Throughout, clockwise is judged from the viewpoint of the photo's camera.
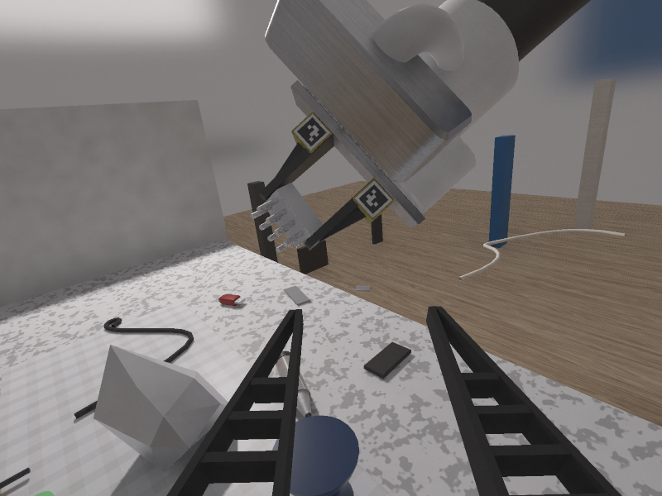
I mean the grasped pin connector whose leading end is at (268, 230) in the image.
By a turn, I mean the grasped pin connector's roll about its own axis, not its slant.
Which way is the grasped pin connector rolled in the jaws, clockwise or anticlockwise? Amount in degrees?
clockwise, 7 degrees
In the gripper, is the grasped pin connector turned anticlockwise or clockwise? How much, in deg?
clockwise, 7 degrees
